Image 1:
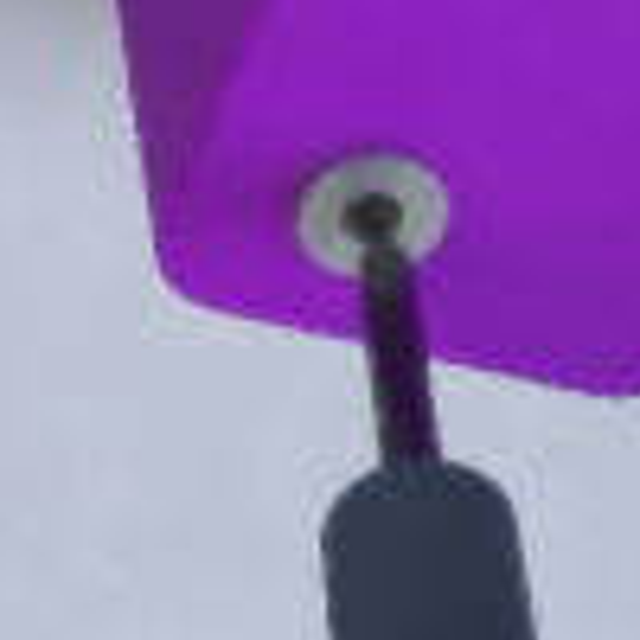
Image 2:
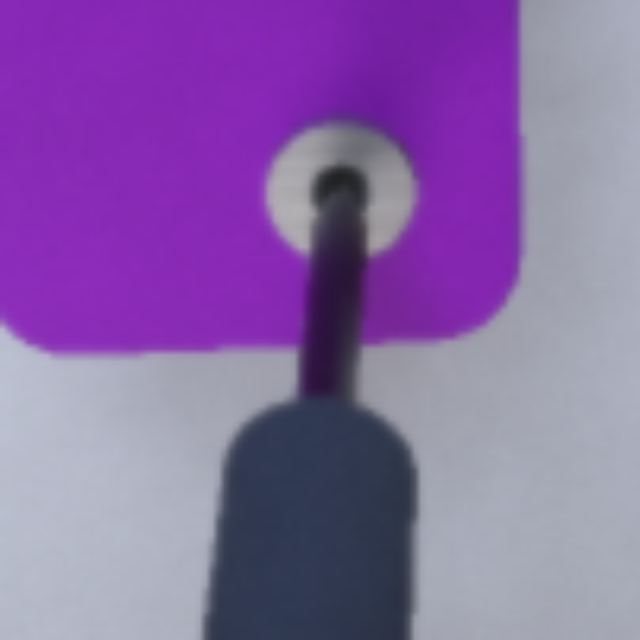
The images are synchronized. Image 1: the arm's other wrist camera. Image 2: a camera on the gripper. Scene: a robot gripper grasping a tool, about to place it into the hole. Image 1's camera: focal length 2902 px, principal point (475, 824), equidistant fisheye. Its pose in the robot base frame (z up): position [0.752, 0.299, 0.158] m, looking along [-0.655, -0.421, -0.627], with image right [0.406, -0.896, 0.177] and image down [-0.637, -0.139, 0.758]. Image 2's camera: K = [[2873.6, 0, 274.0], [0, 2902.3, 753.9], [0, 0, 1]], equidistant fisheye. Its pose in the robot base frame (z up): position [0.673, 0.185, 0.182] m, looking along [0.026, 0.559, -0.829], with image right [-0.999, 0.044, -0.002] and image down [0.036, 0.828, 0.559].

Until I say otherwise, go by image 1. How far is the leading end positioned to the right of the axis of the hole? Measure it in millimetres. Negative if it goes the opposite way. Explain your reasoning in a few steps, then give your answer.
Leading end at (380, 223), hole at (373, 217)
Gap along the axis ≈ 0.2 mm
Pushed straight in, it lands at (380, 221)
Its miss has a component of 5.7 px to the right
Scale that way ≈ 19.13 px/mm
Offset = 5.7 / 19.13 = 0.3 mm
=> 0.3
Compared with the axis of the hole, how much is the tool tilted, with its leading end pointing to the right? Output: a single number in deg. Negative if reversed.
4
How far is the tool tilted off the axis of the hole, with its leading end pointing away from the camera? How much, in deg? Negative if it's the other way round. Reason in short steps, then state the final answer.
If it were straight, the tool would be seen about 39° from end-on
It's seen about 32° from end-on
Its tail end leans 39 - 32 = 7° nearer to the camera, so its leading end points further from the camera
=> 7
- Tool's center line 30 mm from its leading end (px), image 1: (425, 585)
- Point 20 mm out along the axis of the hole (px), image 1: (437, 475)
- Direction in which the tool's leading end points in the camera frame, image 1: [-0.09, -0.69, 0.71]
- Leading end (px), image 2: (342, 186)
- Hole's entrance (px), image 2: (340, 193)
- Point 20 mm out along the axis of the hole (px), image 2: (348, 359)
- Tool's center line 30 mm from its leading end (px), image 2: (316, 524)
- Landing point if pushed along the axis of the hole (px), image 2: (342, 185)
